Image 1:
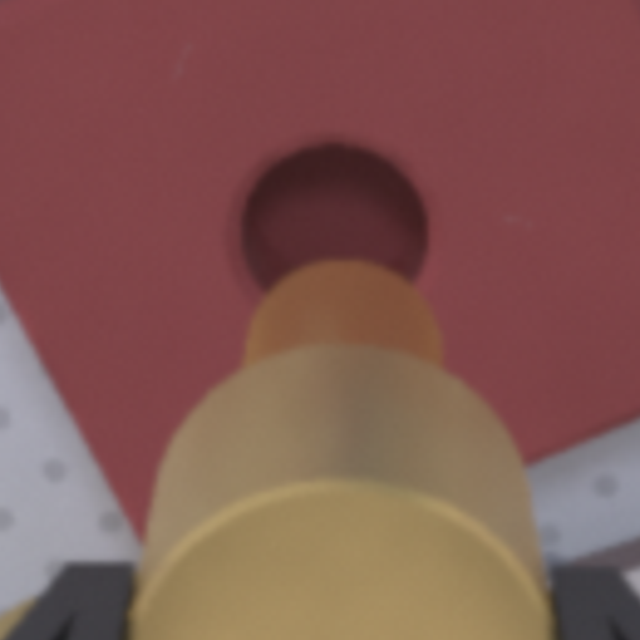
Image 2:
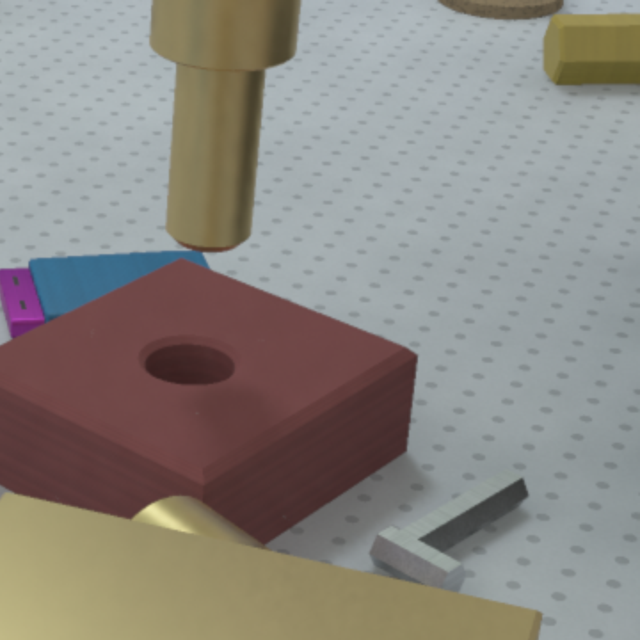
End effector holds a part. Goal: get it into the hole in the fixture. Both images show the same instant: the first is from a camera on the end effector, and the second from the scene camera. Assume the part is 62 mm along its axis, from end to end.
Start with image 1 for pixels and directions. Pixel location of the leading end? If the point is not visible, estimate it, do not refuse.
(344, 345)
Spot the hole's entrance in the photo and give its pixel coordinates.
(334, 239)
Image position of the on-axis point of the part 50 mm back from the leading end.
(341, 601)
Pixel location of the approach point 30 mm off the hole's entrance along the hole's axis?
(319, 351)
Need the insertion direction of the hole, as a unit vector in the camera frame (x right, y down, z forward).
[0.03, -0.34, 0.94]
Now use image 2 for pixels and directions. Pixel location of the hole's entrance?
(190, 359)
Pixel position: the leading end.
(207, 239)
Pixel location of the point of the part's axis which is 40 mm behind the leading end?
(223, 31)
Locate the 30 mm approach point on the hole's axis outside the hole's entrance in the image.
(197, 218)
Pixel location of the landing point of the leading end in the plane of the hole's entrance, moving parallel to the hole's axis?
(201, 360)
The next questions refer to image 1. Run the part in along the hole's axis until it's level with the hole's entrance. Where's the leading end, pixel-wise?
(354, 249)
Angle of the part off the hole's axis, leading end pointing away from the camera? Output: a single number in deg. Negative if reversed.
1
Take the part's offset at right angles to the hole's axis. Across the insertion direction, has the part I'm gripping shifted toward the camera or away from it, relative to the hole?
It has shifted away from the camera.
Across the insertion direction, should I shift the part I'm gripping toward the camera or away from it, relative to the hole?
I should shift it toward the camera.
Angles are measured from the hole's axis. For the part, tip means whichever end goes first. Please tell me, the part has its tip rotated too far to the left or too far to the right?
Too far to the left.
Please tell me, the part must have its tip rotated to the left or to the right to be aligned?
To the right.
